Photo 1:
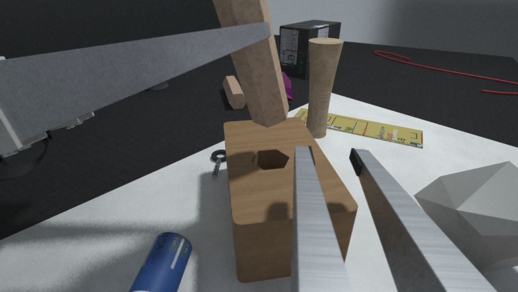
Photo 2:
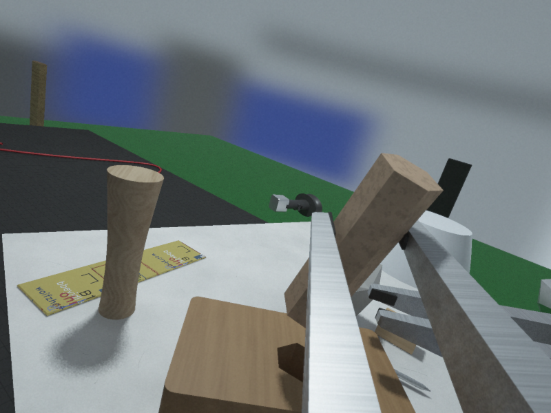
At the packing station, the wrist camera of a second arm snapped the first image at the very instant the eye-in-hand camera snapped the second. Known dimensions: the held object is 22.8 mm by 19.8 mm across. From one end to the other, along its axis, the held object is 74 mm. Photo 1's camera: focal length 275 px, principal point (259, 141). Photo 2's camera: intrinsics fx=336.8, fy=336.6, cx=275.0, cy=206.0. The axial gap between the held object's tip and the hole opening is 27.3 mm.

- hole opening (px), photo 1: (270, 159)
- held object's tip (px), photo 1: (271, 114)
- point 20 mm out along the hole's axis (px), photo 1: (271, 130)
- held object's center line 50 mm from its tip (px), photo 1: (248, 29)
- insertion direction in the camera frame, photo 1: [0.00, 0.86, 0.51]
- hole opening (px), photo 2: (300, 361)
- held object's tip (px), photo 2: (305, 308)
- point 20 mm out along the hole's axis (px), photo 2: (312, 325)
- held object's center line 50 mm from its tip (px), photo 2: (370, 225)
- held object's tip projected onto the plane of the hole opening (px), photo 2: (288, 357)
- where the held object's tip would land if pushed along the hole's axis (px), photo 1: (270, 154)
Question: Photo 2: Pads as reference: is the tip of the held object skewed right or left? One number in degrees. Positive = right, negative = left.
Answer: -23
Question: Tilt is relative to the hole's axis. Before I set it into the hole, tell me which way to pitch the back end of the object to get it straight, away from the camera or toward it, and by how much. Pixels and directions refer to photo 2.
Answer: Away from the camera by 11°
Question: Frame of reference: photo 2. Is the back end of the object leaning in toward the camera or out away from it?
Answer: toward
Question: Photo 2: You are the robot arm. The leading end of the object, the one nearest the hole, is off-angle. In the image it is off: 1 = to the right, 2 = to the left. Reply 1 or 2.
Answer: 2
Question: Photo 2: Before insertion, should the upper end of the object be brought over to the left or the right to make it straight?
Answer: left
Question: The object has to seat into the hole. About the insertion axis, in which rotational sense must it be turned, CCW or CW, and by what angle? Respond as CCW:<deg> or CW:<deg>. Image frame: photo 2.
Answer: CW:8
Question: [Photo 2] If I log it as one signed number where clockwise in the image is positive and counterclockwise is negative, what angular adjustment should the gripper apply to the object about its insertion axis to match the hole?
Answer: 8°
